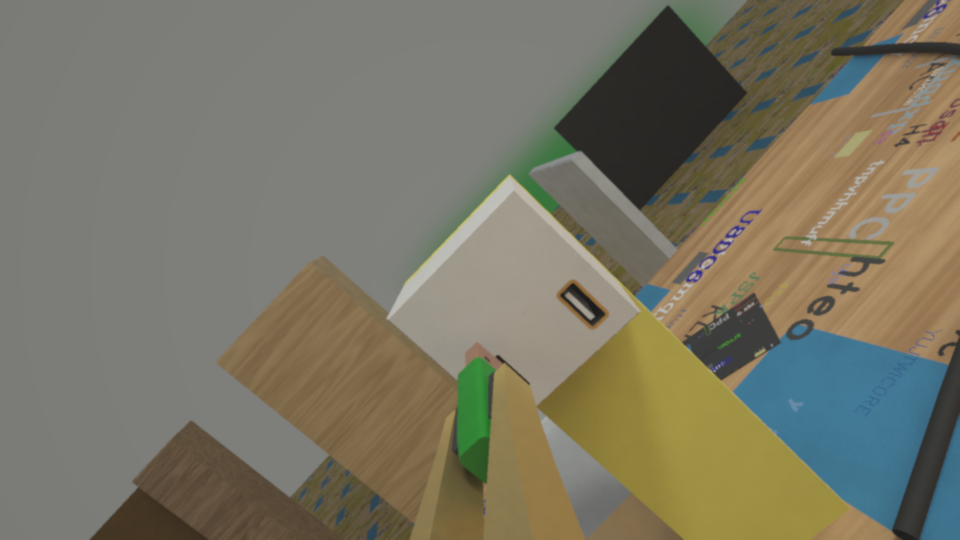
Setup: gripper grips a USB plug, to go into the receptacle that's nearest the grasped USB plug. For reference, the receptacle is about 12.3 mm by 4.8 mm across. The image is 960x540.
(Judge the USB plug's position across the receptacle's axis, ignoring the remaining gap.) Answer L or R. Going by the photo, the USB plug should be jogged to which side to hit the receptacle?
R
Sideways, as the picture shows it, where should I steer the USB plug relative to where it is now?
Further right
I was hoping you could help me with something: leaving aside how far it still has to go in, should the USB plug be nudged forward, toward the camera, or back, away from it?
back
